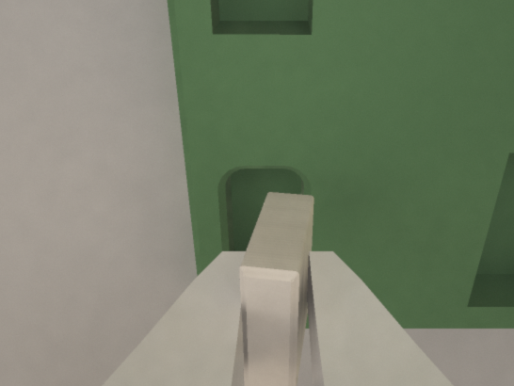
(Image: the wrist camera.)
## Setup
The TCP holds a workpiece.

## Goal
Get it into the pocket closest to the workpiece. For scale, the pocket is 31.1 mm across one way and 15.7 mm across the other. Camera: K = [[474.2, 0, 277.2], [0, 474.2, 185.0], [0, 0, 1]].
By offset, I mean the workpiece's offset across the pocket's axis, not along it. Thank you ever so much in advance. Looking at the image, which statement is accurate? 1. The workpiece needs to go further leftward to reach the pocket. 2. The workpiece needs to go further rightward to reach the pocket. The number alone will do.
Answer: 1

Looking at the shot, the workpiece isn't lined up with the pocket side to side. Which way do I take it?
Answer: Left

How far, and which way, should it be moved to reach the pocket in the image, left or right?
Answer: 4.8 mm left

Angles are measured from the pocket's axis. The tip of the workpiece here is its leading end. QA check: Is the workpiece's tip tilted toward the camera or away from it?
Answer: The tip is tilted 3° away from the camera.

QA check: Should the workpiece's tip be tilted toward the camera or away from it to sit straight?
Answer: The tip should be tilted 3° toward the camera.

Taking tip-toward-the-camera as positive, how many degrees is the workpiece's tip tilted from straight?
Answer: -3 degrees

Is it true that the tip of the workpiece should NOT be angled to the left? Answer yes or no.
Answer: no

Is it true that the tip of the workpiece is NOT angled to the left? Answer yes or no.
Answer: yes

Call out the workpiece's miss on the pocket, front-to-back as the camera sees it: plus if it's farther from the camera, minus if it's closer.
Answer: -6.2 mm

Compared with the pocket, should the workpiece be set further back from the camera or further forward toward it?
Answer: Further back
